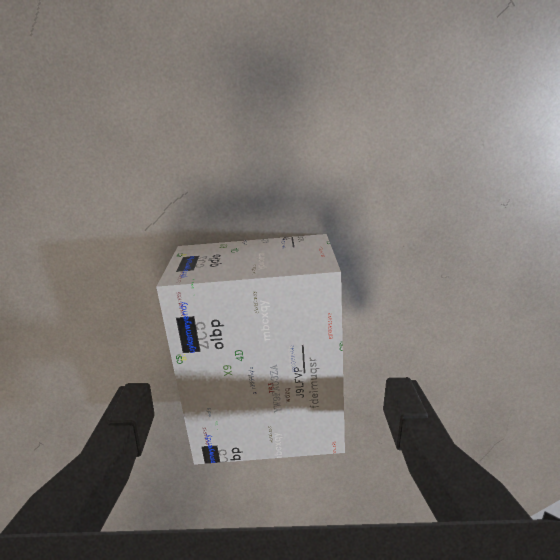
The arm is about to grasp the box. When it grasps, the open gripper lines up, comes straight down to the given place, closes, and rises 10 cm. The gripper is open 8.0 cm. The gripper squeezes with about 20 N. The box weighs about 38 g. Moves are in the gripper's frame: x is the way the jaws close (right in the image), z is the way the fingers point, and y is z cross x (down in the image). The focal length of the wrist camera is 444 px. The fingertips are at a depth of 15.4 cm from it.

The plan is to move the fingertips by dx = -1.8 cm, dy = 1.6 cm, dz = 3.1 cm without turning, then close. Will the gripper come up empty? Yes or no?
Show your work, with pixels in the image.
Open fingertips: (132, 383) and (321, 379)
Their height above the table: 0.6 cm
Way in: a finger hits the box at (334, 415).
Answer: Yes

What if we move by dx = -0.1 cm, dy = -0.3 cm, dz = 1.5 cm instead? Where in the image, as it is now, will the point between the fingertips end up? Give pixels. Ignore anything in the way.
(265, 363)
